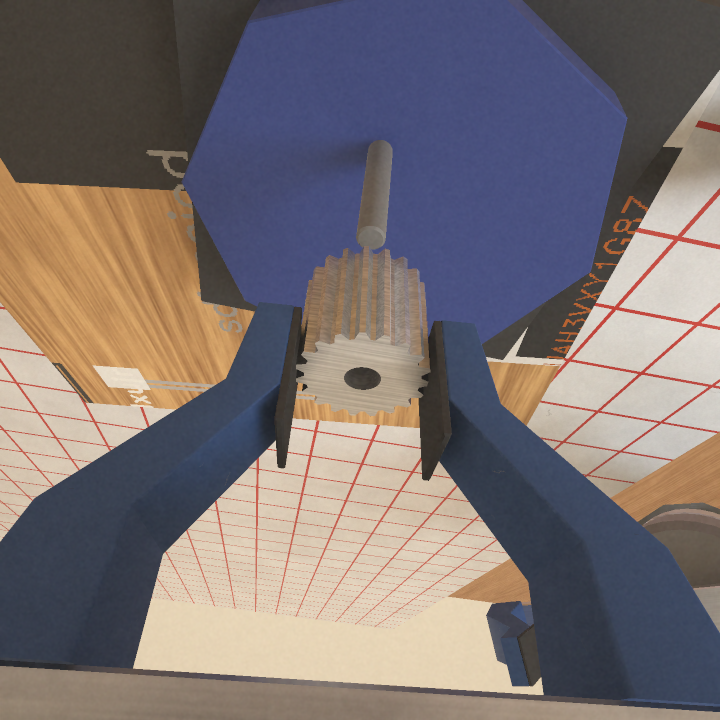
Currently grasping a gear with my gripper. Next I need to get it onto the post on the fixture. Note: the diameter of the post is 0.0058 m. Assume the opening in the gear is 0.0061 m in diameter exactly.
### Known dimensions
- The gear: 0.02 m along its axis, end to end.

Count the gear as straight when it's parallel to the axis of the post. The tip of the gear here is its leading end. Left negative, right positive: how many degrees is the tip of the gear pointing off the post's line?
-2°

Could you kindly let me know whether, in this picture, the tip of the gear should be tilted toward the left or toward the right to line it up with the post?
The tip should be tilted toward the right.

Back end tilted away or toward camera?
toward

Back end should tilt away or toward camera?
away

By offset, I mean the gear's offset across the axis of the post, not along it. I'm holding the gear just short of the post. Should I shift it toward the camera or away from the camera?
I should shift it toward the camera.

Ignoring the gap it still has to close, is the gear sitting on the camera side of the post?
No

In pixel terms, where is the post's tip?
x=370, y=239

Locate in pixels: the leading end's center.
x=366, y=294

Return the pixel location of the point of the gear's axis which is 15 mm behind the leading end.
x=363, y=354

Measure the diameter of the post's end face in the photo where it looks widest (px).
25 px

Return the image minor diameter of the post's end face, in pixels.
20 px

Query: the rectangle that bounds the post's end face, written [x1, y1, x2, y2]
[358, 229, 383, 249]

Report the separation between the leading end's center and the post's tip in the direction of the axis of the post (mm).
11 mm

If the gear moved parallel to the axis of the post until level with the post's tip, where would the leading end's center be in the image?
x=370, y=257
